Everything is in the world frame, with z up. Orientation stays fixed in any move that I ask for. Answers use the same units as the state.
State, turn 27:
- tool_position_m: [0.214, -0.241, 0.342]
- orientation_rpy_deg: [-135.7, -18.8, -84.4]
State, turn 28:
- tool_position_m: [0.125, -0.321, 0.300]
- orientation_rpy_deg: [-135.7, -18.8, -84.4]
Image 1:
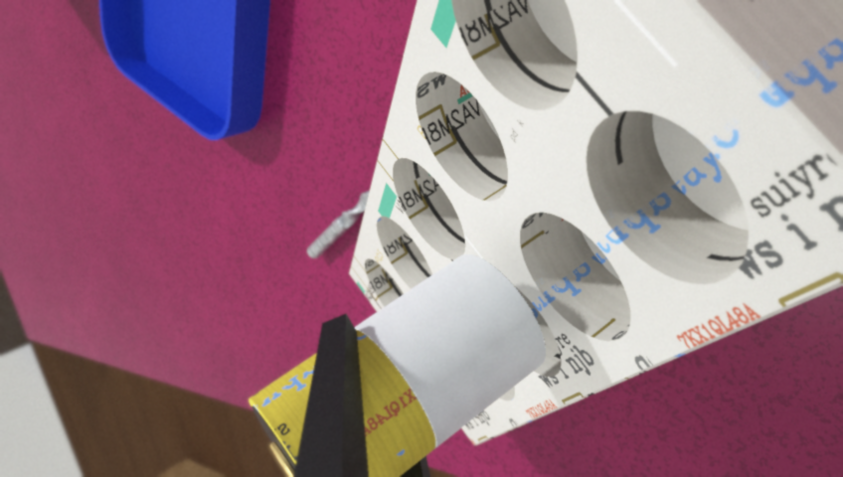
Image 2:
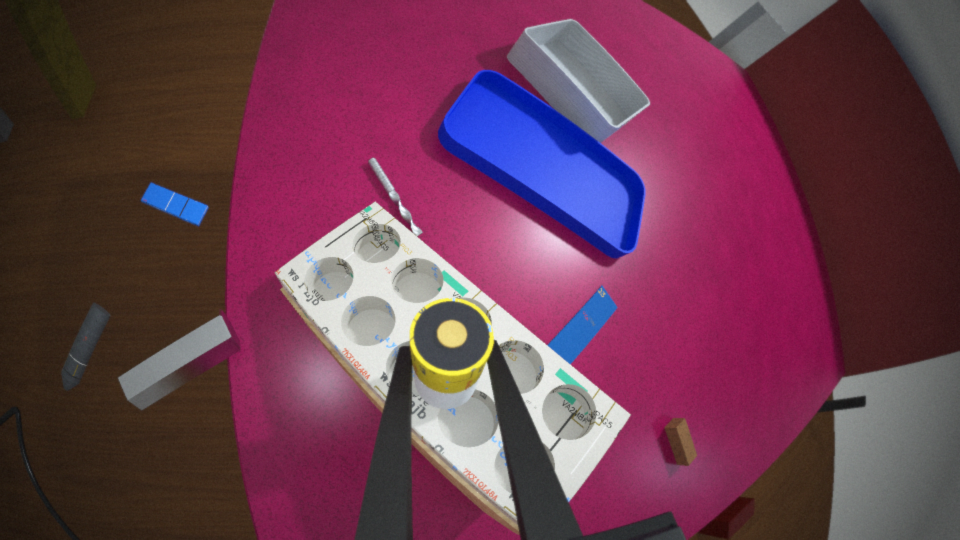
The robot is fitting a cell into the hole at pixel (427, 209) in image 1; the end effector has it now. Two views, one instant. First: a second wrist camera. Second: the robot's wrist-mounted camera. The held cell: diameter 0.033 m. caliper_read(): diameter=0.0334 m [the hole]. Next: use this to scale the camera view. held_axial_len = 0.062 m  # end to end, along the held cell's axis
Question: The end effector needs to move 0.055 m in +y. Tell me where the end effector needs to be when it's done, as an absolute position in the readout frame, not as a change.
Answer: [0.125, -0.266, 0.300]
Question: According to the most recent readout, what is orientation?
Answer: [-135.7, -18.8, -84.4]
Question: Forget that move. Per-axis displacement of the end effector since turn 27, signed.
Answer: [-0.089, -0.080, -0.042]
